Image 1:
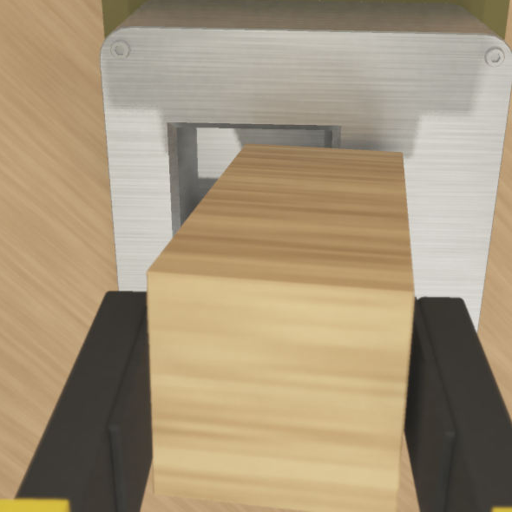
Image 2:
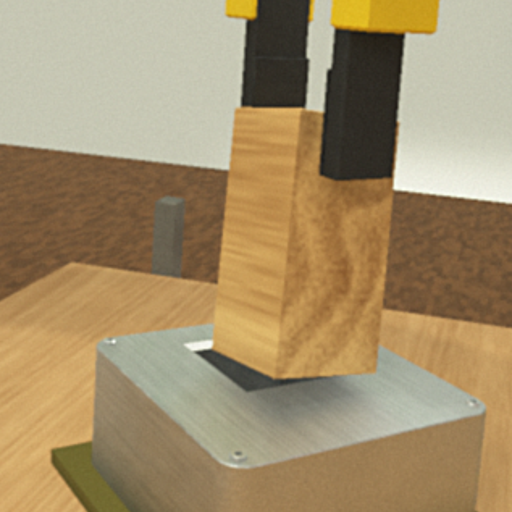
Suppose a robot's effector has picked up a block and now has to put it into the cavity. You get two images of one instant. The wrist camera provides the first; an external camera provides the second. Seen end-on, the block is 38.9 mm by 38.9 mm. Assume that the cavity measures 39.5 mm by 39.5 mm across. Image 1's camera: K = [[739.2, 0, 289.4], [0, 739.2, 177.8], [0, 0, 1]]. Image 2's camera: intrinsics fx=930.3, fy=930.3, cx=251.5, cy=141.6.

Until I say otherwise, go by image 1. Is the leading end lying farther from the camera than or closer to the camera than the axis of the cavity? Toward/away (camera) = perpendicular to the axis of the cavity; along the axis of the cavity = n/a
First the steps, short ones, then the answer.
Image 1: leading end at (320, 221), cavity at (254, 203)
Image 2: leading end at (292, 361), cavity at (268, 357)
Let g be the gap along the axis, d the offset away from image 1's camera, and s the offset to the right in image 1
s ≈ 17.2 mm
In image 1 it looks 2.7 mm out along the axis: 0.42 g + 0.9 d - 0.1 s = 2.7
In image 2 it looks -0.5 mm out along the axis: 0.93 g - 0.2 d - 0.3 s = -0.5
Solving: g = 5.5 mm, d = 2.3 mm
Answer: farther

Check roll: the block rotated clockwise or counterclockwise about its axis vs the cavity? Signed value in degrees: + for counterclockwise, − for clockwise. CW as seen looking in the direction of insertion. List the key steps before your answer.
Across its leading end, its midline runs from (245, 216) to (397, 226)
Matched to the cavity, that would run from (245, 216) to (397, 226)
So it's rolled about 0°
Answer: 0

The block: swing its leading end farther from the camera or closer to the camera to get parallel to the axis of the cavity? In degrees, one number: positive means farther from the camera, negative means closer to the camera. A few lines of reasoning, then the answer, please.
If it were straight, the block would be seen about 26° from end-on
It's seen about 20° from end-on
Its back end leans 26 - 20 = 6° closer to the camera, so its leading end points farther from the camera
Answer: -6
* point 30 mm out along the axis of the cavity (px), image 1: (247, 259)
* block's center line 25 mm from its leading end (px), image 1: (311, 258)
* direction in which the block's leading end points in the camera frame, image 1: [0.12, -0.28, 0.95]
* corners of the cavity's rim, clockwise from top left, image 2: (191, 345), (285, 331), (349, 370), (248, 388)
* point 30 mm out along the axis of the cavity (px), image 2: (275, 273)
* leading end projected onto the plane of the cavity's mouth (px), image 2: (290, 377)
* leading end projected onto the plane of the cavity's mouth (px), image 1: (319, 212)
